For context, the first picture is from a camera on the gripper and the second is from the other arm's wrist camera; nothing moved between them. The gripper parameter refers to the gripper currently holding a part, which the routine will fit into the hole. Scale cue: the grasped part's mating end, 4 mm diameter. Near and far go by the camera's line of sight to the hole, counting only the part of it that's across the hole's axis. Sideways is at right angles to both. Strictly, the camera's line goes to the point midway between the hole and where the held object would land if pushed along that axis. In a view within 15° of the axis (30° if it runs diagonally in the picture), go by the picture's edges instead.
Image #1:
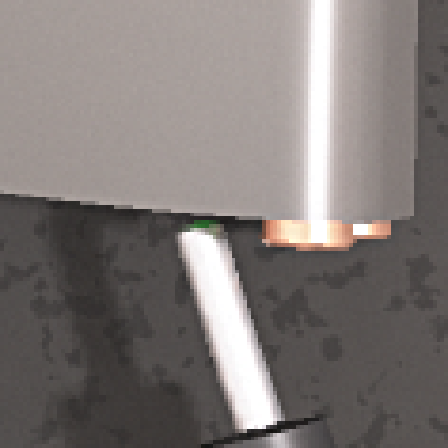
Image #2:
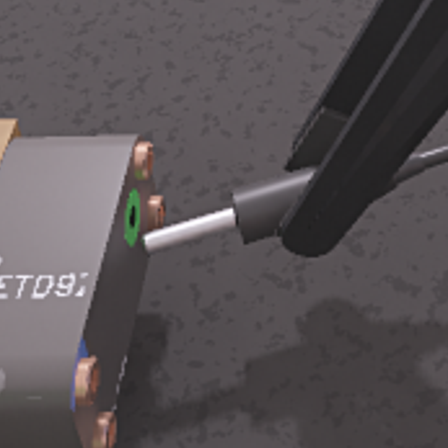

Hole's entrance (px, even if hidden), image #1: (205, 208)
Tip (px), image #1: (196, 223)
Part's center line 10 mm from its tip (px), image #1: (232, 339)
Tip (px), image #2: (143, 246)
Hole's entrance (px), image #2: (132, 217)
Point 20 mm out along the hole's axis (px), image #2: (239, 214)
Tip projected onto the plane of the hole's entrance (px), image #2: (134, 246)
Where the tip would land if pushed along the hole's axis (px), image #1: (197, 205)

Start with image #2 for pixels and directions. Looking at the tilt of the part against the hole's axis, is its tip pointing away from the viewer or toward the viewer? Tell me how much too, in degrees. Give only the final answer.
10.8 degrees toward

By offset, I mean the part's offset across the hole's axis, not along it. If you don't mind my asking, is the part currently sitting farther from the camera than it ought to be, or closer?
farther

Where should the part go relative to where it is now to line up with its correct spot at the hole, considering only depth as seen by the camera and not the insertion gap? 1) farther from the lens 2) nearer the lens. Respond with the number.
2

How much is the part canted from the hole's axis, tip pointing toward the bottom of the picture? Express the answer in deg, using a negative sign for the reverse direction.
15.2

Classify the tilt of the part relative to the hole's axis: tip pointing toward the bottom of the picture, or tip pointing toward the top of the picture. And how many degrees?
15.2 degrees down

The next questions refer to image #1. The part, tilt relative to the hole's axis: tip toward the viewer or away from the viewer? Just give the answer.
Away
